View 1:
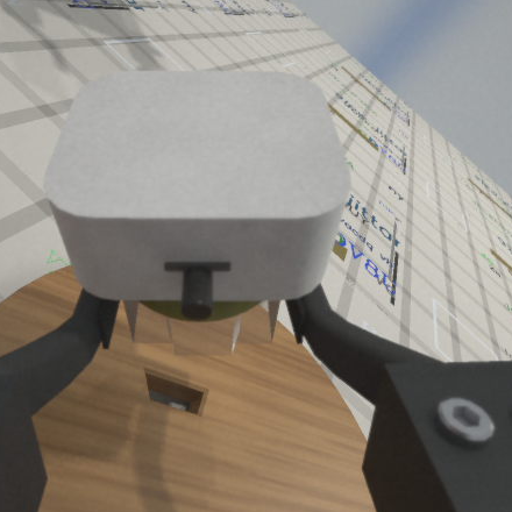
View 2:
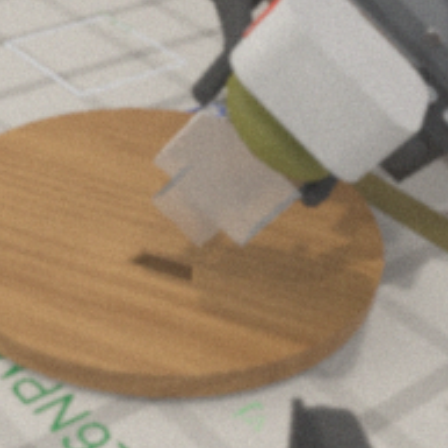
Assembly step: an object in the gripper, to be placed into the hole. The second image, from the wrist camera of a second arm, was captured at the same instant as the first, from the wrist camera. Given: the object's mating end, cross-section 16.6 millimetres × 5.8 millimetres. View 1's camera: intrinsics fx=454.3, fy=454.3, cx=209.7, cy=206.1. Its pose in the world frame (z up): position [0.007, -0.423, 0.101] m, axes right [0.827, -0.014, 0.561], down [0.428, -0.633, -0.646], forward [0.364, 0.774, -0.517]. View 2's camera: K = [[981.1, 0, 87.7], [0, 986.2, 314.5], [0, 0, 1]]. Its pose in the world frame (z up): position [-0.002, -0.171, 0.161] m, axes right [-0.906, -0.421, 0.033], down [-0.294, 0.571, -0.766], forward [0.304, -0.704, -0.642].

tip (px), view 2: (177, 219)
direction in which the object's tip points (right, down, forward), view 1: [0.00, 0.70, 0.71]
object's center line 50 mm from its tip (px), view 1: (200, 182)
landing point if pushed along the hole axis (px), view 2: (171, 273)
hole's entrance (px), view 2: (164, 263)
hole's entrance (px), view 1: (176, 393)

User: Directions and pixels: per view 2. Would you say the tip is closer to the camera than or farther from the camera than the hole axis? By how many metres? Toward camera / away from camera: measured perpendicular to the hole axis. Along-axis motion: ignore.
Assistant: closer, 0.0041 m

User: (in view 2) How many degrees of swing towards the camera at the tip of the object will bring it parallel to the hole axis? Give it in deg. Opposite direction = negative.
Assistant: 5
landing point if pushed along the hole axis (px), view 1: (166, 377)
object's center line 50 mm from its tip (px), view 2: (327, 79)
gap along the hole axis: 0.0167 m

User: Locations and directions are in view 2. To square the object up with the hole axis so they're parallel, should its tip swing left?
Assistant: no

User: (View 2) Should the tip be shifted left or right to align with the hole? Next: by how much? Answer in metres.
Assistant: left, 0.0021 m

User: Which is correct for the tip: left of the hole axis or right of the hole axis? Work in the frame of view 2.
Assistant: right
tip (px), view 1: (203, 344)

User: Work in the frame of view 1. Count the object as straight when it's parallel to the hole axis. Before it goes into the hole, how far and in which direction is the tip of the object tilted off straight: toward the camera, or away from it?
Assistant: 29° away from the camera

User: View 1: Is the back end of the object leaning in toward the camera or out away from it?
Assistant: toward
